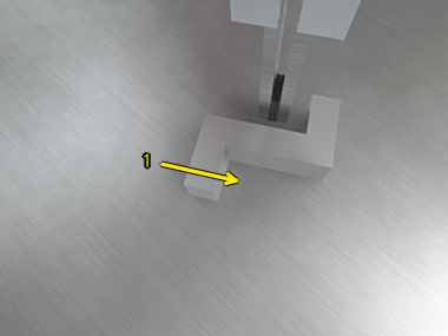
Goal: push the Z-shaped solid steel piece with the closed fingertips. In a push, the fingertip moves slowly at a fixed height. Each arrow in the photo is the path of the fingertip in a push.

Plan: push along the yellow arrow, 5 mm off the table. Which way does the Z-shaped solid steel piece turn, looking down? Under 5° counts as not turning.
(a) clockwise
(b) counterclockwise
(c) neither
b
